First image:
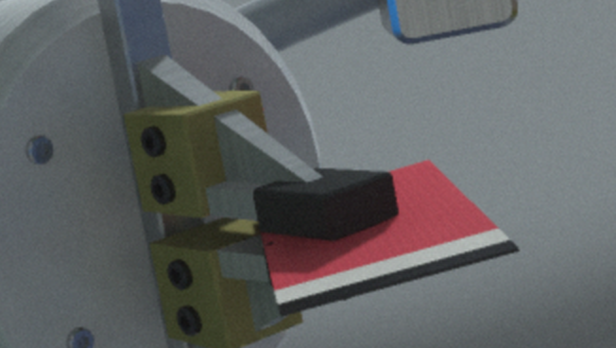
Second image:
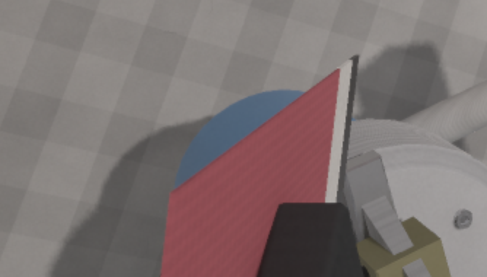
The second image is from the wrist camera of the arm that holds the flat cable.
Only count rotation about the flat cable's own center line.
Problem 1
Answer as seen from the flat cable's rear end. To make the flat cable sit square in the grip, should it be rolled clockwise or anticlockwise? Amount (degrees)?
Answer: Anticlockwise, 7 degrees
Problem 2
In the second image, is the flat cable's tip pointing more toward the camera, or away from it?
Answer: Away
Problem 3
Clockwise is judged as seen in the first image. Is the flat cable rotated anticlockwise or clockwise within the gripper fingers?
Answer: Anticlockwise
